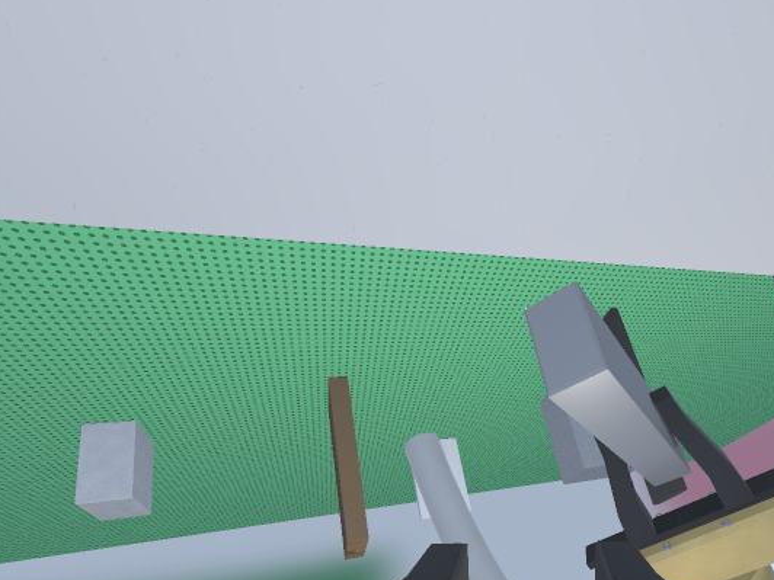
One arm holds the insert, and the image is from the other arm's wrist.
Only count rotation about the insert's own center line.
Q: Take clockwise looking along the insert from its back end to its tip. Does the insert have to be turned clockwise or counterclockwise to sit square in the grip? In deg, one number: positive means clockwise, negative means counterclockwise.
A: 4
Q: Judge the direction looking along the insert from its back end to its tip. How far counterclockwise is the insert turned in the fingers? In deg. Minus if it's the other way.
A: 4
